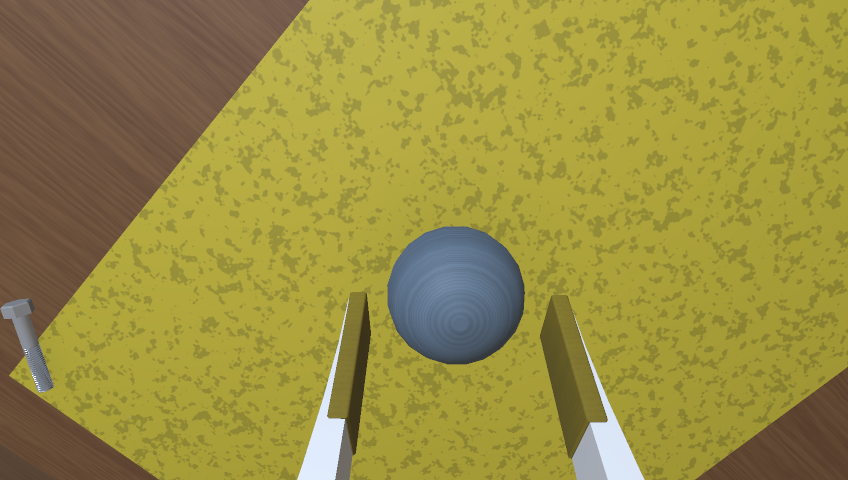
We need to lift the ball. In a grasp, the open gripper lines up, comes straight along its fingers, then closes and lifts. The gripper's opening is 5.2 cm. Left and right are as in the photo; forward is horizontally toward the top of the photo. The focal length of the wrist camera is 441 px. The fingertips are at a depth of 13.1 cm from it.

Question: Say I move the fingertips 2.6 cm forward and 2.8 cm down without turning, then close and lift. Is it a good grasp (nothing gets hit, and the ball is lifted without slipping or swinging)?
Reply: No

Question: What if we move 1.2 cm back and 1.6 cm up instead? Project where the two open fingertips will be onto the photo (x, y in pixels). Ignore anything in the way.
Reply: [363, 378] and [557, 381]

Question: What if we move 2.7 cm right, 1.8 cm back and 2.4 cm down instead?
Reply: [454, 331] and [598, 333]
